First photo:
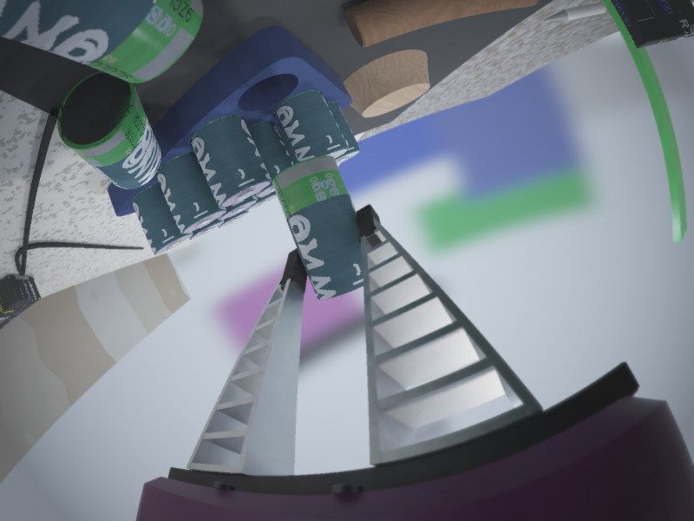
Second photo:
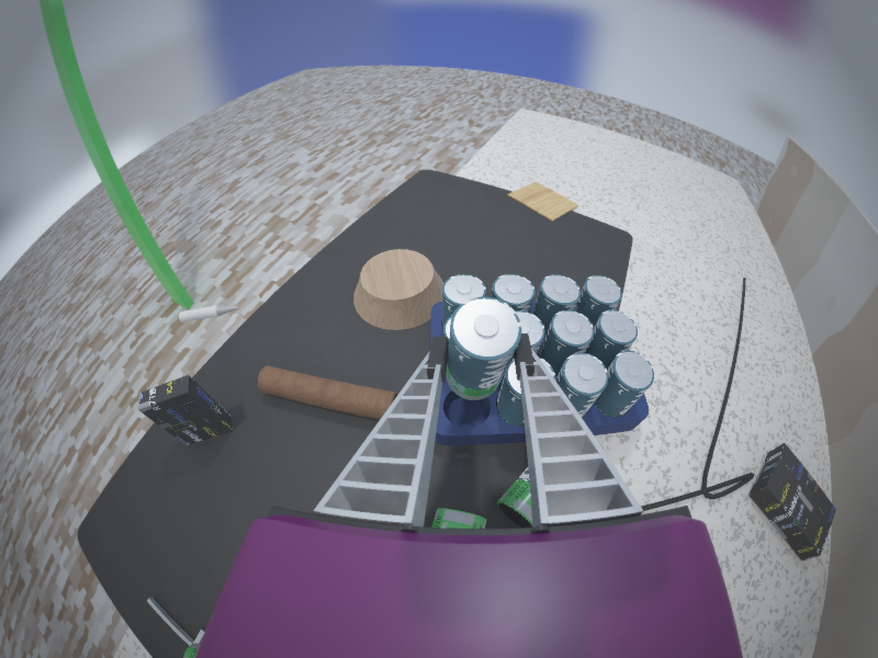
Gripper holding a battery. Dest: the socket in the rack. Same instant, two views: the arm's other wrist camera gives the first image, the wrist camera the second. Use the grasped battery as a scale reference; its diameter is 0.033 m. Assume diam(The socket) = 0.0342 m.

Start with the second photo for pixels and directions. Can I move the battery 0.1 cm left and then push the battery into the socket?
No. Tilt the battery's back end 2.6° left and 9.1° away from the camera, pivoting on its tip. Then make that move, and push it straight in.

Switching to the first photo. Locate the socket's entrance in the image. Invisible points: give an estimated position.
[268, 93]

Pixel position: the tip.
[303, 170]

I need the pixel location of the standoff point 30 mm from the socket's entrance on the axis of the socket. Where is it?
[291, 141]

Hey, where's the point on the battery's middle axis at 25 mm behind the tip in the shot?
[321, 217]

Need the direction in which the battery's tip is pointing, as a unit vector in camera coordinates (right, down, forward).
[-0.37, -0.93, -0.04]

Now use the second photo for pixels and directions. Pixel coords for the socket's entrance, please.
[467, 406]

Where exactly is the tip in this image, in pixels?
[473, 374]

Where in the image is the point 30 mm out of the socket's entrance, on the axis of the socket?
[469, 386]

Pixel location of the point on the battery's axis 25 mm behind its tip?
[477, 358]

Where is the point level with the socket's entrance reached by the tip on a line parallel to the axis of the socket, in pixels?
[468, 407]

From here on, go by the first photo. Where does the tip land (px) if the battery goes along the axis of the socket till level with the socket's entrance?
[266, 94]

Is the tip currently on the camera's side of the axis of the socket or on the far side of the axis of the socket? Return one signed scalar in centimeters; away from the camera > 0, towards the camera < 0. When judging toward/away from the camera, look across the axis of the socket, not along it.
0.0

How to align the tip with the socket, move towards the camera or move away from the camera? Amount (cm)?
0.0 cm
